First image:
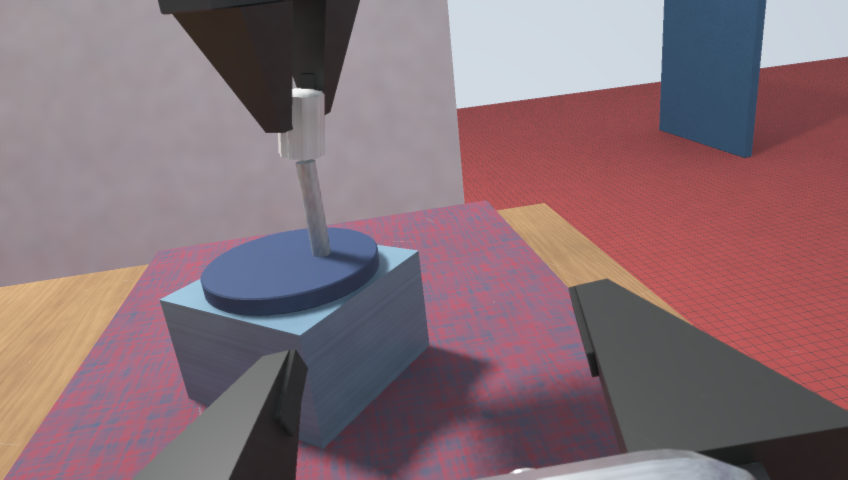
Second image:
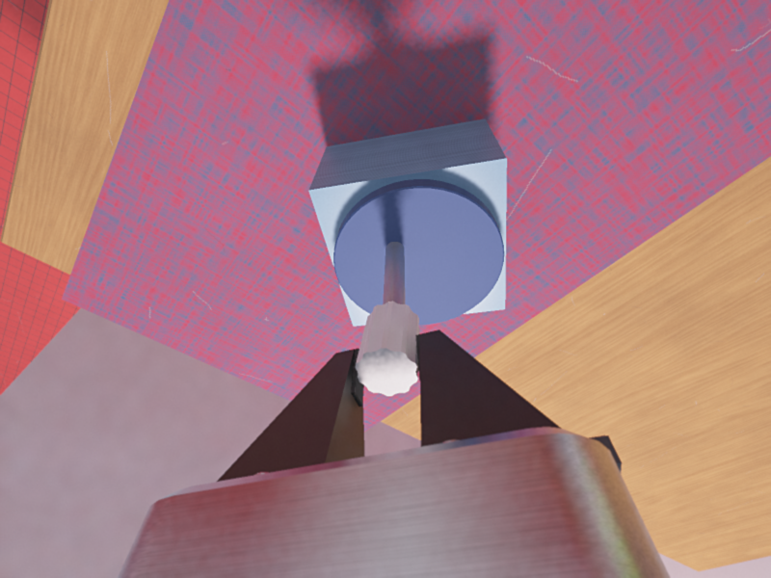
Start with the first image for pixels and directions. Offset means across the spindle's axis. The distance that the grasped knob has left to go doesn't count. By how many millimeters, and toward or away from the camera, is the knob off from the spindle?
1.1 mm away from the camera.
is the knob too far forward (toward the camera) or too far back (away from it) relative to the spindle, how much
too far back, 1.1 mm
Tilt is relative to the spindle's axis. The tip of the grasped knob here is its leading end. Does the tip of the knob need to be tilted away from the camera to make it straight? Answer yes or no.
no
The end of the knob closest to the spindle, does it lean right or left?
It leans left.
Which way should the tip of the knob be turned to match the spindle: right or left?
Right
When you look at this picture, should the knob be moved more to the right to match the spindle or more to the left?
right
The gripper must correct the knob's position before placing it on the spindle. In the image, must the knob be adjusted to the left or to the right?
To the right
